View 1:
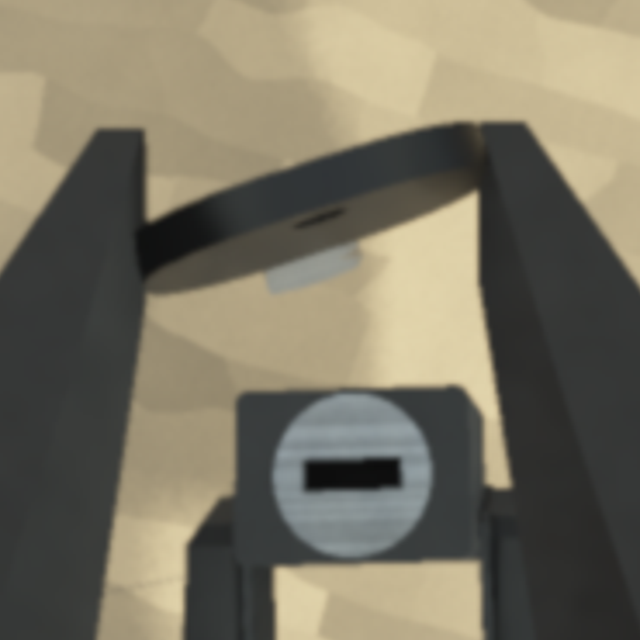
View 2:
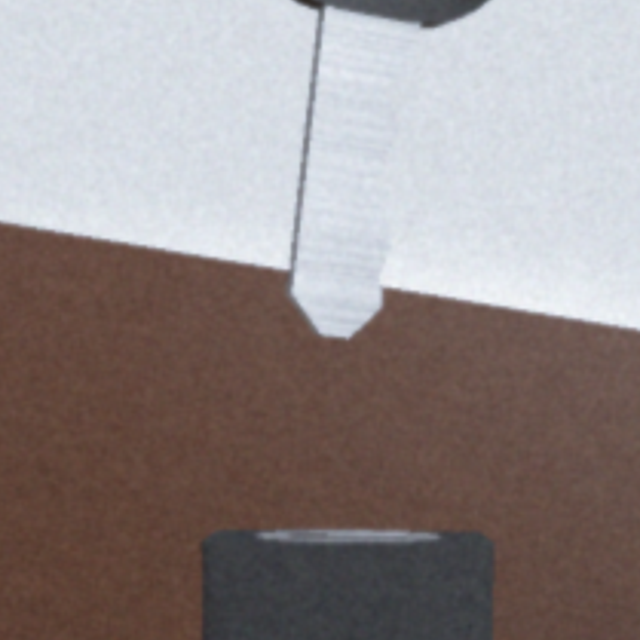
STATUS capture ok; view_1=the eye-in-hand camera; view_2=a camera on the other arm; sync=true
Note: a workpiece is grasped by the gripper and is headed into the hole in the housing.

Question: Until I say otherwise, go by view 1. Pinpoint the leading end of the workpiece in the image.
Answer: (313,270)
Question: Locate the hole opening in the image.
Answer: (352,474)
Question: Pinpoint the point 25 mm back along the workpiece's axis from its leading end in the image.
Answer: (313,234)
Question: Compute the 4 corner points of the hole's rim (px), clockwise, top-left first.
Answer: (302,459), (401,456), (402,489), (302,492)
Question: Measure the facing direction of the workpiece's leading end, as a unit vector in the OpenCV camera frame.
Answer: [-0.07, 0.28, 0.96]
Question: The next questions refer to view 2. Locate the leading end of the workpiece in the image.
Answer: (331,336)
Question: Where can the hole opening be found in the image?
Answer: (347,536)
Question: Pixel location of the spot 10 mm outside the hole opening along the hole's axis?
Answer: (348,405)
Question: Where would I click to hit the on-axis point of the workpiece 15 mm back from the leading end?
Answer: (353,156)
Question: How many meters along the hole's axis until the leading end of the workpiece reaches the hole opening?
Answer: 0.016 m
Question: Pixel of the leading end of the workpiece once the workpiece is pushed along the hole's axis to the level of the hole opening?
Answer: (330,524)
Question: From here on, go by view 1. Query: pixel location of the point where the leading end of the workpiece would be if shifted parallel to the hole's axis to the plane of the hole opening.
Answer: (334,292)
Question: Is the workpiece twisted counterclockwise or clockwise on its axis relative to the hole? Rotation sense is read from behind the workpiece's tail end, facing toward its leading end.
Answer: Counterclockwise
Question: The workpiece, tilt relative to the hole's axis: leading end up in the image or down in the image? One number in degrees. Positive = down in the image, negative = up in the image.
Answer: -1
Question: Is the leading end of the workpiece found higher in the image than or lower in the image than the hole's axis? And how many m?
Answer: 0.016 m higher
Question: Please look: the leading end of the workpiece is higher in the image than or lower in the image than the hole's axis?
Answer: Higher
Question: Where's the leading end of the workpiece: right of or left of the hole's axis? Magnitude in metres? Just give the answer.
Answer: 0.002 m left
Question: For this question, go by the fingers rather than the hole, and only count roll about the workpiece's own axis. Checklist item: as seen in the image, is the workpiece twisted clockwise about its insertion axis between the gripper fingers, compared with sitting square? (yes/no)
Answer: No
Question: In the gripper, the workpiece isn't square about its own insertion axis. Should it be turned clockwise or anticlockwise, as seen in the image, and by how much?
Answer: clockwise, 17°
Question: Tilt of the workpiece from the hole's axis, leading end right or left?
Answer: Left
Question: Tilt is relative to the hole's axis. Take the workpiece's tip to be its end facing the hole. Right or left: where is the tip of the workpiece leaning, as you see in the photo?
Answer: left
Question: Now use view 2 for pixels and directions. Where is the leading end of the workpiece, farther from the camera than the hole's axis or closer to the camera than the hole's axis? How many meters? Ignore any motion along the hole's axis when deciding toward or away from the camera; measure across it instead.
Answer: 0.016 m farther
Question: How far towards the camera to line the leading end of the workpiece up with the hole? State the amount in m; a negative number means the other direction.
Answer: +0.016
